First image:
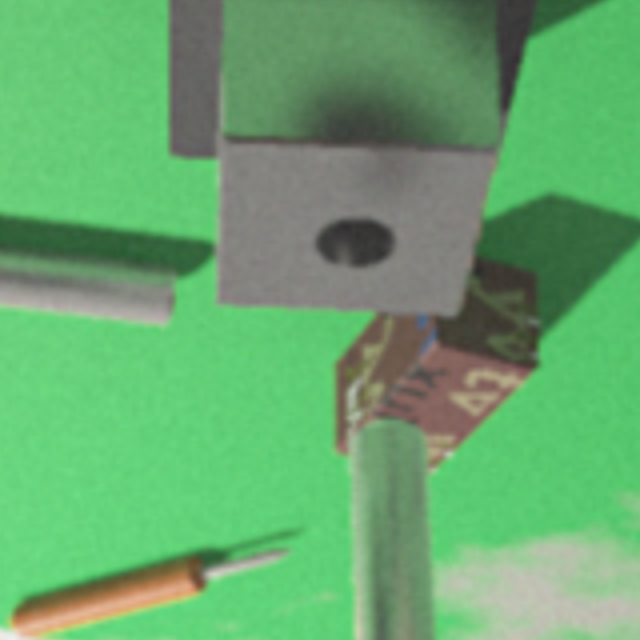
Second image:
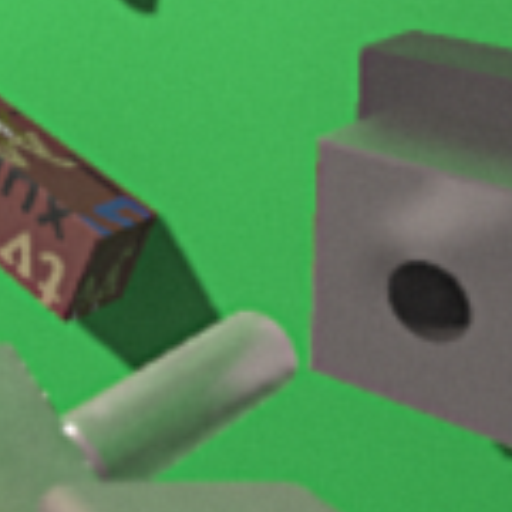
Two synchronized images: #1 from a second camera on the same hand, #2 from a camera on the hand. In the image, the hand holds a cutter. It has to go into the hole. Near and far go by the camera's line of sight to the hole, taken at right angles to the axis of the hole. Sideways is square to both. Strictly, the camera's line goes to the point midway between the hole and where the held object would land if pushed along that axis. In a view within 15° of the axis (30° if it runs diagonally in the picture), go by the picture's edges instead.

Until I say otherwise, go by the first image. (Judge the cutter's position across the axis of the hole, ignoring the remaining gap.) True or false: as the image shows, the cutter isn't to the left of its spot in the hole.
True

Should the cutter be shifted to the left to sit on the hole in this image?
Yes

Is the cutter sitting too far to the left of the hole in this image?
No

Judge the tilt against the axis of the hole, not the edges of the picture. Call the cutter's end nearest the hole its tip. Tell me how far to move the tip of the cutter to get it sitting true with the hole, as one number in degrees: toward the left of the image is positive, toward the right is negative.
-2°

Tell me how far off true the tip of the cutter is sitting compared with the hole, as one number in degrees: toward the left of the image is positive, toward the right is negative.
2°

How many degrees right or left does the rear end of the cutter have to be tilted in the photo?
2° left.

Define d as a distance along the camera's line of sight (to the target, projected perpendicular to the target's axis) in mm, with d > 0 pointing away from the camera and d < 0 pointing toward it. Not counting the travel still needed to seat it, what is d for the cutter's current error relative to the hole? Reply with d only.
10

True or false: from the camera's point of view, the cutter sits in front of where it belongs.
False

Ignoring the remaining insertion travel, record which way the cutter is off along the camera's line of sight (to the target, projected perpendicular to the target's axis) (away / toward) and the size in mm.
Away, 10 mm
